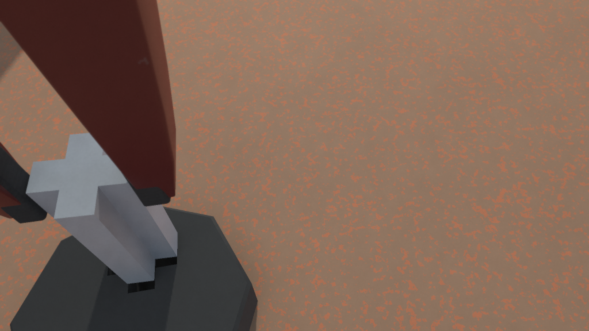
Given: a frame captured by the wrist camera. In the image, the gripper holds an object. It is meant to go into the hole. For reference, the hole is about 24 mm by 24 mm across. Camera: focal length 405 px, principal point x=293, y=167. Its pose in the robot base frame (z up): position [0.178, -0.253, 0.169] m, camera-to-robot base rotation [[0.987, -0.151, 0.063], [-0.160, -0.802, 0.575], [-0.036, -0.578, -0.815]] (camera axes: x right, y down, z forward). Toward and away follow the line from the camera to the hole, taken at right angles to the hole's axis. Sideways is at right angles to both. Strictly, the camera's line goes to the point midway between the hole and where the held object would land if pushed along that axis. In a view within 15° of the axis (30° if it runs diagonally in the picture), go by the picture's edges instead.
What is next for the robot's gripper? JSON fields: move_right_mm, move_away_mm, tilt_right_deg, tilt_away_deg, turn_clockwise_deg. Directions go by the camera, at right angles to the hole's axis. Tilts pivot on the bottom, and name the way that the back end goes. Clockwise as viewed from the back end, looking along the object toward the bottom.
{"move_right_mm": -1.9, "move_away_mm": -1.5, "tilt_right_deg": 0, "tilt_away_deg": 5, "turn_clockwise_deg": -1}
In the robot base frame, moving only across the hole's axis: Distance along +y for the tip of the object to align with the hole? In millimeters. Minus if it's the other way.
-2.3
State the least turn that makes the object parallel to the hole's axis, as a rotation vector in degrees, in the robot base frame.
[-4, -3, 0]
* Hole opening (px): x=143, y=257
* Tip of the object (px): x=142, y=248
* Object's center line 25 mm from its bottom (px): x=118, y=218
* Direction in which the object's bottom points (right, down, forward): [-0.03, 0.53, 0.85]
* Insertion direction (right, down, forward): [0.04, 0.58, 0.82]
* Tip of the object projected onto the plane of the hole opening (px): x=145, y=251
